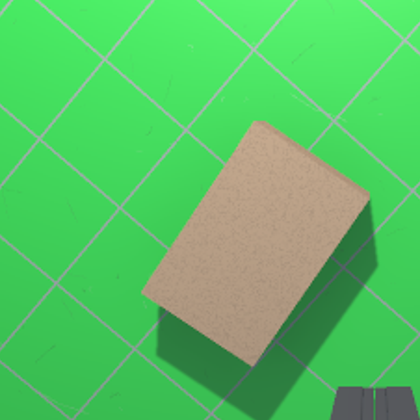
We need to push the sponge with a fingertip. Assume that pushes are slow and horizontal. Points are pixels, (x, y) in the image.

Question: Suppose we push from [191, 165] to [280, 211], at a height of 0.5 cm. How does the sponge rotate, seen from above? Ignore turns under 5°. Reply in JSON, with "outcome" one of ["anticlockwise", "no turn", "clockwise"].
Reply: {"outcome": "clockwise"}
